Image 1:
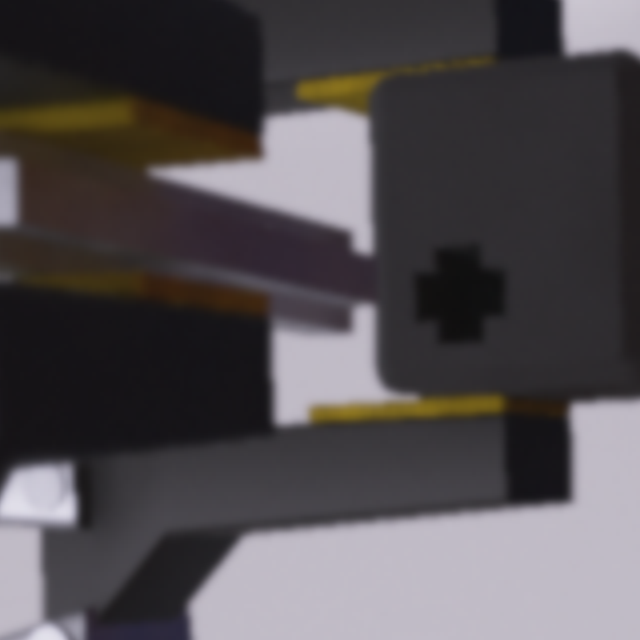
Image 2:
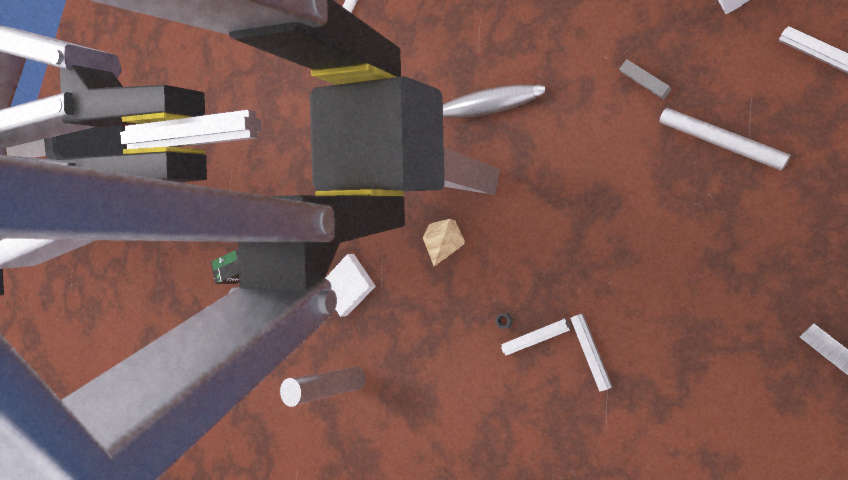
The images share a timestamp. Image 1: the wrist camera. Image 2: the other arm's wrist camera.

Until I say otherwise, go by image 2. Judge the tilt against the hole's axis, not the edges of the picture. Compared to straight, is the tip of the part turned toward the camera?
No
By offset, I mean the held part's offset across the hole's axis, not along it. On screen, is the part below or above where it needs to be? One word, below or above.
above
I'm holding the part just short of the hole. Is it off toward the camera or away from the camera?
It's off toward the camera.
